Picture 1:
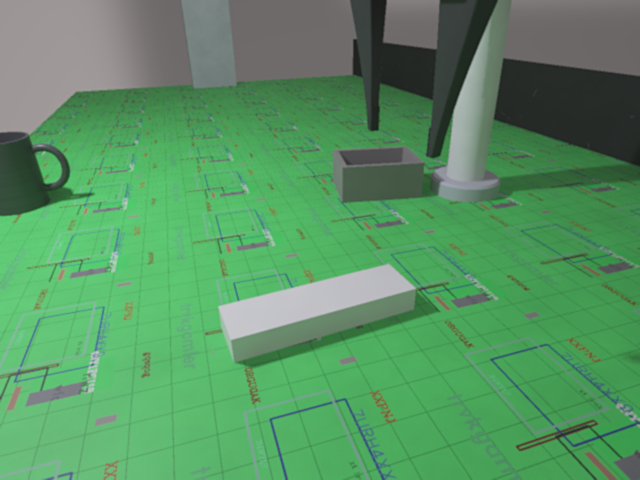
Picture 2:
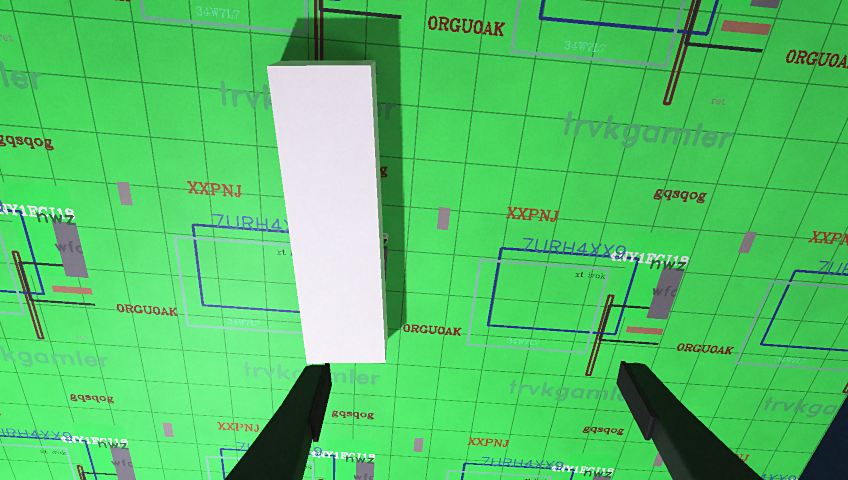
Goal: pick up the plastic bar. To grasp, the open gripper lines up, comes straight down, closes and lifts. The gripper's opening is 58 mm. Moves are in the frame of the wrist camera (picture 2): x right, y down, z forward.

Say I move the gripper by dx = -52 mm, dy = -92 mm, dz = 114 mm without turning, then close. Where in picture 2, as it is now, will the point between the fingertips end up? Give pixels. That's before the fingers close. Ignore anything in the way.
[327, 88]

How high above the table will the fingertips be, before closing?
10 mm

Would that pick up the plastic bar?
Yes

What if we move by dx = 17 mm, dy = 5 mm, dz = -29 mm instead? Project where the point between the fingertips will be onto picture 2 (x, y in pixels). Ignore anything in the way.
[611, 464]

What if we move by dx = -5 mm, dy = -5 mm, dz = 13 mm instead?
[446, 333]
